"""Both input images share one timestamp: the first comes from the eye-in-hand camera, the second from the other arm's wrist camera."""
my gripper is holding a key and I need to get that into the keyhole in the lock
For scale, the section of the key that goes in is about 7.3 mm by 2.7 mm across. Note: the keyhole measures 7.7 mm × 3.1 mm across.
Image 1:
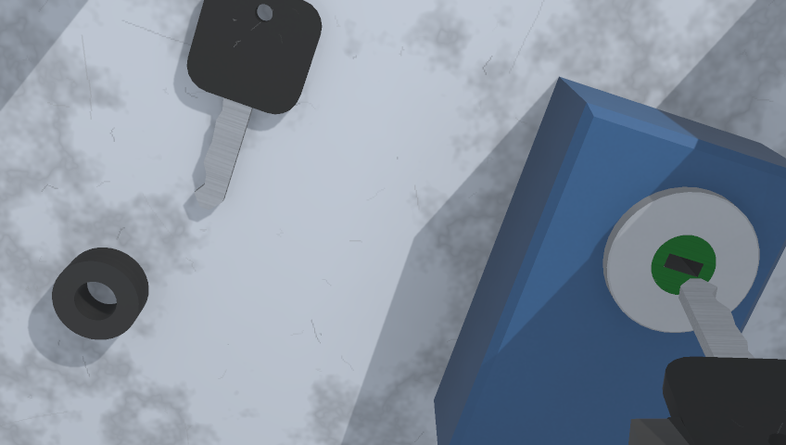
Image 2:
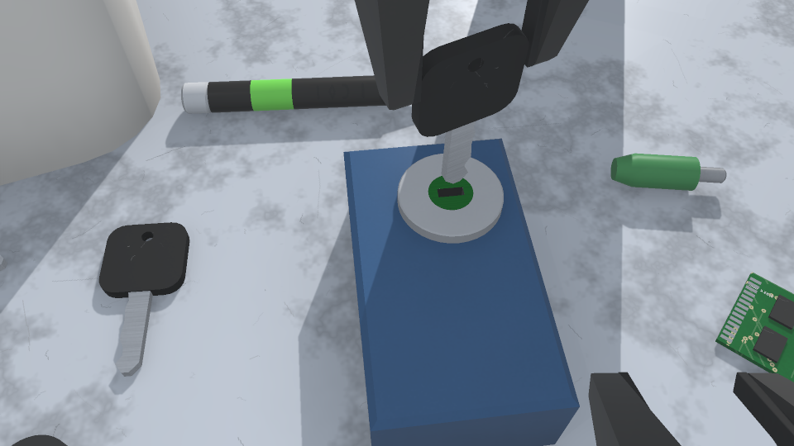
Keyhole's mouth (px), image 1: (683, 265)
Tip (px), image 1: (694, 284)
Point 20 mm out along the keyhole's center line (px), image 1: (718, 306)
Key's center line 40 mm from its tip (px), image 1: (760, 413)
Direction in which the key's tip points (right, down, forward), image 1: [0.06, -0.44, 0.90]
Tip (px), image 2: (454, 178)
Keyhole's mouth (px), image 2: (450, 192)
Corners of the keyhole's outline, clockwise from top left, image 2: (437, 189), (462, 186), (464, 195), (438, 197)
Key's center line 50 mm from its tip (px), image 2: (472, 55)
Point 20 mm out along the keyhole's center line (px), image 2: (456, 145)
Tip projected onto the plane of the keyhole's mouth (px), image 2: (452, 194)
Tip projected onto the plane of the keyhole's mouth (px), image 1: (682, 270)

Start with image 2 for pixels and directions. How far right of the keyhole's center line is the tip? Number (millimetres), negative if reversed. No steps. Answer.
0.6

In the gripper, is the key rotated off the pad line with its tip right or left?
Right

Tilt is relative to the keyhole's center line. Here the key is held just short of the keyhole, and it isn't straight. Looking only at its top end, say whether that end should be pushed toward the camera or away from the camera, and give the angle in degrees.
Away from the camera, 7.5°

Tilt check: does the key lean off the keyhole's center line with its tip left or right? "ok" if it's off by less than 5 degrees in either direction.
ok

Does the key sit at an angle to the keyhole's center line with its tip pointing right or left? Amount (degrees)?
Left, 0.8 degrees

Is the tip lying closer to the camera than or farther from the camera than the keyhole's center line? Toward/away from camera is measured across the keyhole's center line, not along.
Closer

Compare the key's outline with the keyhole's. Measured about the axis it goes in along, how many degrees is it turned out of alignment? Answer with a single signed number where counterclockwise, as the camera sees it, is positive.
+17.9 degrees
